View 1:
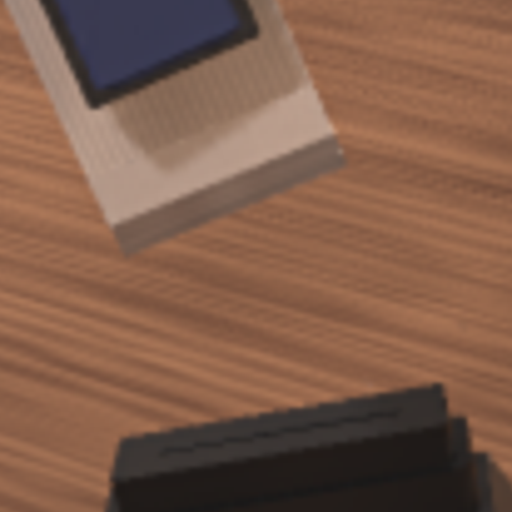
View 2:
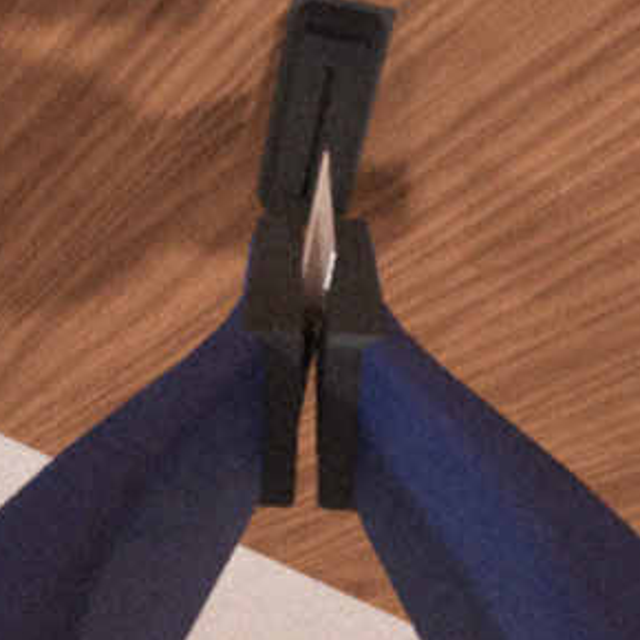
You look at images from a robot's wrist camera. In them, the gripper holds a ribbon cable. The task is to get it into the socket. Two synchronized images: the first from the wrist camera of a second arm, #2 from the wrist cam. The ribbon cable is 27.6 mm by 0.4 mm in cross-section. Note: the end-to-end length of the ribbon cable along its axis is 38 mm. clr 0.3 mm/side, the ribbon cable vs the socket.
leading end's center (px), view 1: (235, 211)
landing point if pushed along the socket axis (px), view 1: (282, 425)
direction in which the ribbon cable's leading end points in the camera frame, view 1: [0.39, 0.86, 0.33]
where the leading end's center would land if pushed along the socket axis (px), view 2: (323, 141)
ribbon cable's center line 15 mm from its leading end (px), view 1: (181, 91)
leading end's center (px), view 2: (309, 227)
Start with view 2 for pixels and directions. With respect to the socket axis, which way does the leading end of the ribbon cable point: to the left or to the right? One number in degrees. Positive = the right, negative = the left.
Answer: -4
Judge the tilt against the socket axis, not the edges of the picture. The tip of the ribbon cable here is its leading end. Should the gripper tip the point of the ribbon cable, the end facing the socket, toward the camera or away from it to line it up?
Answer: Toward the camera
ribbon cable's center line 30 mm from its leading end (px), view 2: (310, 326)
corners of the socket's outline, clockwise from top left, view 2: (327, 68), (334, 70), (305, 201), (299, 200)
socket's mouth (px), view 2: (316, 137)
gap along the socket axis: 26.9 mm
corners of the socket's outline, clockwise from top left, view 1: (161, 449), (397, 409), (397, 412), (160, 453)
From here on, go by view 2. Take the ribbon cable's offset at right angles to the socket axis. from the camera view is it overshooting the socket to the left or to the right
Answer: to the right
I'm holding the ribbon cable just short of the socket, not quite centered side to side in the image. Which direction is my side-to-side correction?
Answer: Leftward.
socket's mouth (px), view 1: (278, 431)
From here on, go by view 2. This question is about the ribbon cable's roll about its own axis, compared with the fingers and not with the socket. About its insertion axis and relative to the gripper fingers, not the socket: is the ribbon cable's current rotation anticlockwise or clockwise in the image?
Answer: clockwise
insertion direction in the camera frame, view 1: [0.18, 0.89, 0.41]
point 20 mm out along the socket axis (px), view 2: (305, 198)
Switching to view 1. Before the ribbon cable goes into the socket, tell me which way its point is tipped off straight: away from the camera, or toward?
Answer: Toward
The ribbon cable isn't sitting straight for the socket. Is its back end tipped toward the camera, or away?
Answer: Away
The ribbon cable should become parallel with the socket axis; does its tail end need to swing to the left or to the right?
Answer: right
